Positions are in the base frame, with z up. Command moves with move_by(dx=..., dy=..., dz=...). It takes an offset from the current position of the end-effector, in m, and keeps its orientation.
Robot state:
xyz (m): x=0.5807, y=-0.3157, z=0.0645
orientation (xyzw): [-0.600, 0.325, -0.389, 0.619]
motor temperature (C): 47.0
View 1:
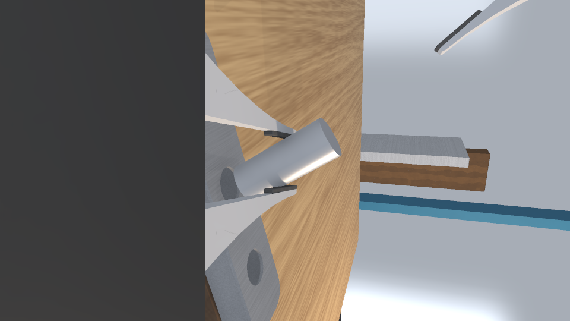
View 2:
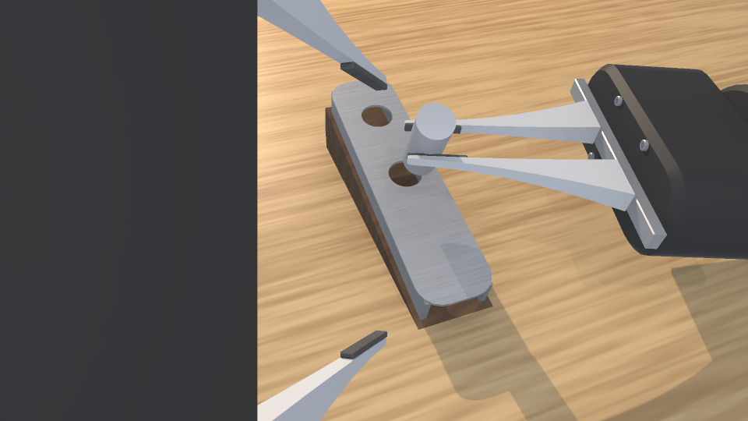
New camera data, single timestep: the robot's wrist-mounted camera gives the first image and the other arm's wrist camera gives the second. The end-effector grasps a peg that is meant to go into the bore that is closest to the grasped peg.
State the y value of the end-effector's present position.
-0.3157 m
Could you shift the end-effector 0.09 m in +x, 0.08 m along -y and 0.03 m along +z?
move_by(dx=0.0900, dy=-0.0800, dz=0.0300)
